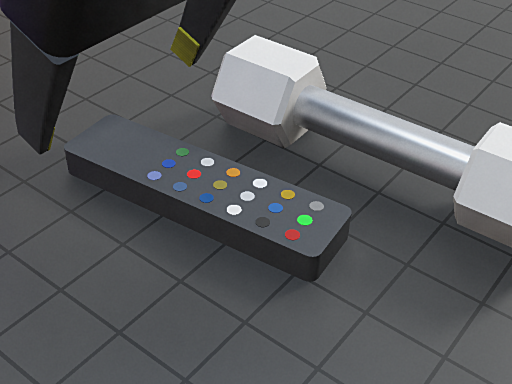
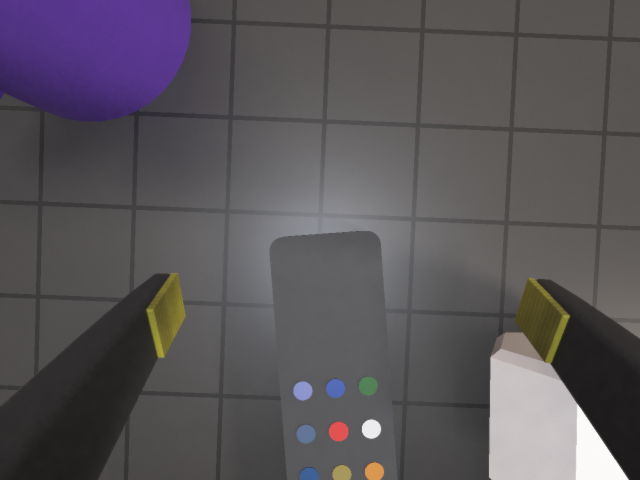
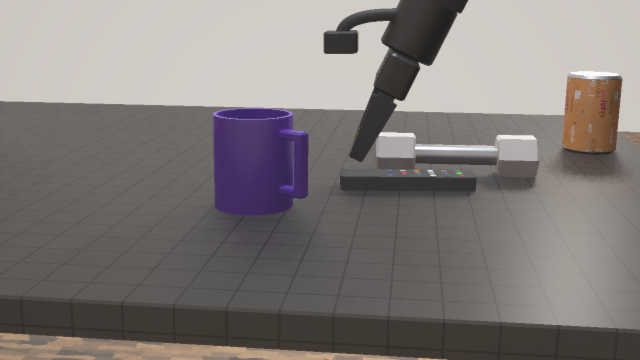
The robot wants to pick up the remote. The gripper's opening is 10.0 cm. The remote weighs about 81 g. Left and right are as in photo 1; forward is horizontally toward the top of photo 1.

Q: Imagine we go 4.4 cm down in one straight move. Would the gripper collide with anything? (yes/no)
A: yes
